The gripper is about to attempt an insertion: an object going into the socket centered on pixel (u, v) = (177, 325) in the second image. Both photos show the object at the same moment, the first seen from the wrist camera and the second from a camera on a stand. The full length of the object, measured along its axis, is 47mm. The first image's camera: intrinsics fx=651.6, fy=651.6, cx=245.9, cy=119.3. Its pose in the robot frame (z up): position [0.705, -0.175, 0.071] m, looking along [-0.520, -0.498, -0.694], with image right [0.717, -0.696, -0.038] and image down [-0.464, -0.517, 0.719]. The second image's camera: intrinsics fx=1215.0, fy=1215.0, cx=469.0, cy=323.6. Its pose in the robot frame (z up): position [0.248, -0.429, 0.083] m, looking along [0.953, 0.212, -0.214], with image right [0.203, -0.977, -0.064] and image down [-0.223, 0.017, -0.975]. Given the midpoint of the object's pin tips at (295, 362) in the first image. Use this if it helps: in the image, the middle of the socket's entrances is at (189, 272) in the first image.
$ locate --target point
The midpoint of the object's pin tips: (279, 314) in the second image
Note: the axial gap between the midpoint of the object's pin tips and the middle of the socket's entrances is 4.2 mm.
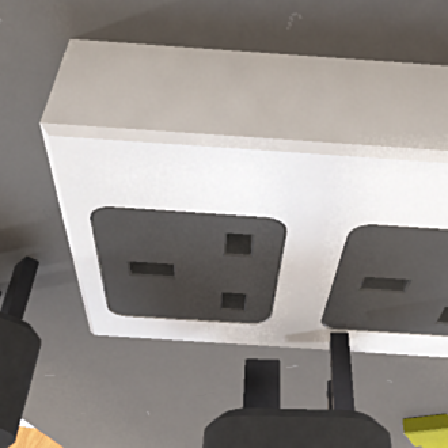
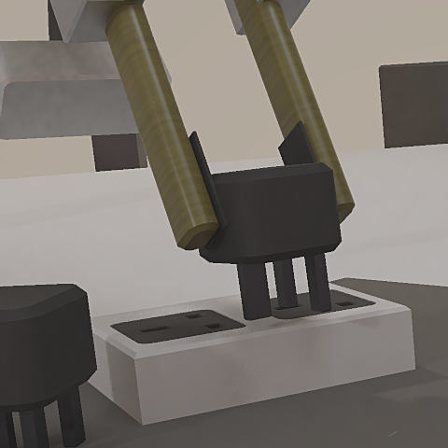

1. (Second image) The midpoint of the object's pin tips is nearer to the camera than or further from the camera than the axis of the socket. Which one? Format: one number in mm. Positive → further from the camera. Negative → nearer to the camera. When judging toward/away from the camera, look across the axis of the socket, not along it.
-20.2
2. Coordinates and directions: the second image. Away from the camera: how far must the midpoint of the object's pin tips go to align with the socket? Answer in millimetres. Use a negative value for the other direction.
+20.2
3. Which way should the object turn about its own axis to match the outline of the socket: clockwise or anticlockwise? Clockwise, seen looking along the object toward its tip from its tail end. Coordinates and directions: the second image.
clockwise
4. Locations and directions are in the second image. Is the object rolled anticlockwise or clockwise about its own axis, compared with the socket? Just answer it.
anticlockwise
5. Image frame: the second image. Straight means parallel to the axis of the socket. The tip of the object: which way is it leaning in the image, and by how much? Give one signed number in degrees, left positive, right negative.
-1.9°
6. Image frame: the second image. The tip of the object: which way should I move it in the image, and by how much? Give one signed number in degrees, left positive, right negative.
1.9°
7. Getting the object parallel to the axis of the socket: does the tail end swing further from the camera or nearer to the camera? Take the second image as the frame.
nearer
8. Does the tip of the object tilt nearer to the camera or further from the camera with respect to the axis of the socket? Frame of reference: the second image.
nearer
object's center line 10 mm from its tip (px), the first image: (295, 405)
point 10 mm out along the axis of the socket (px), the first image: (183, 318)
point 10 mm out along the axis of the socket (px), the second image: (174, 296)
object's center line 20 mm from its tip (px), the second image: (270, 252)
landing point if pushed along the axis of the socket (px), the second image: (280, 326)
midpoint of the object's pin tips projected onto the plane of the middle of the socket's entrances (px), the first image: (295, 345)
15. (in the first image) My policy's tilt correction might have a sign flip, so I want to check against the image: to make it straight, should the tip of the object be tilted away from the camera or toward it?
The tip should be tilted toward the camera.
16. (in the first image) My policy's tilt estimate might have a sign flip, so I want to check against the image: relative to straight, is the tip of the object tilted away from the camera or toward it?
The tip is tilted away from the camera.
